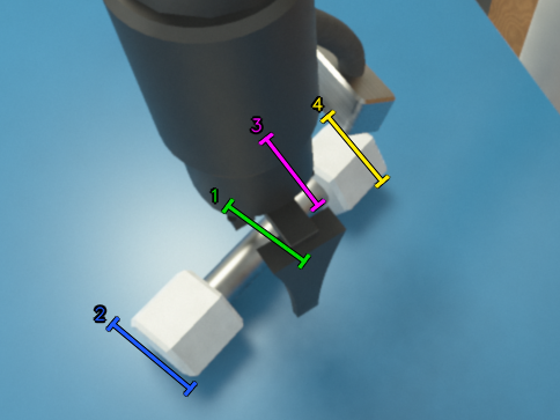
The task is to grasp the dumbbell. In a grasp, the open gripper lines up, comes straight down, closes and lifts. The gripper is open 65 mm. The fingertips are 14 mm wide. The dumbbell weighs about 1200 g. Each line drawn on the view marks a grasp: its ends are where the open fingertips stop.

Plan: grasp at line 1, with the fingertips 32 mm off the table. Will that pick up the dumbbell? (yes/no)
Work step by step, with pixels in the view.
Open fingertips: (228, 205) and (304, 261)
Way in: clear.
The fingers overlap it by 5 mm from their tips.
They meet a corner or a slope.
That's too steep for friction to hold.
Answer: no
